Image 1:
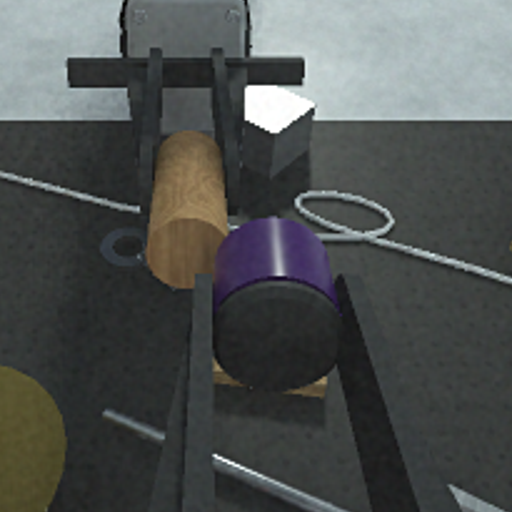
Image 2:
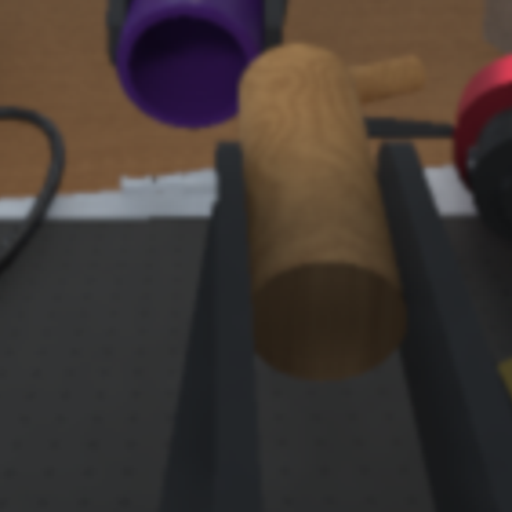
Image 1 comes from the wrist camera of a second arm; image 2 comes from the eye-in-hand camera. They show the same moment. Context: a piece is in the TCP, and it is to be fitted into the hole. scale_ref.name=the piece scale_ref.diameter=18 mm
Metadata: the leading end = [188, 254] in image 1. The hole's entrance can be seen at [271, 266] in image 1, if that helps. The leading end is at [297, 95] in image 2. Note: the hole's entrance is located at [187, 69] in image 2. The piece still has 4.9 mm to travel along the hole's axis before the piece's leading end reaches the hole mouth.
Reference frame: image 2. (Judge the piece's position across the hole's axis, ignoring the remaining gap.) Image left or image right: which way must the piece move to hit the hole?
Image left
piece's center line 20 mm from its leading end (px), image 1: [188, 207]
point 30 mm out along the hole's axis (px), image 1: [265, 196]
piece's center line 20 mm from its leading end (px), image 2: [307, 176]
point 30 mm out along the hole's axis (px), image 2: [166, 188]
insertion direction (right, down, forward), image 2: [0.09, -0.47, 0.88]
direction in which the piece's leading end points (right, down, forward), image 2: [0.03, -0.47, 0.88]
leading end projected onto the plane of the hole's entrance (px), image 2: [297, 78]
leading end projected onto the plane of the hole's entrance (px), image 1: [186, 267]
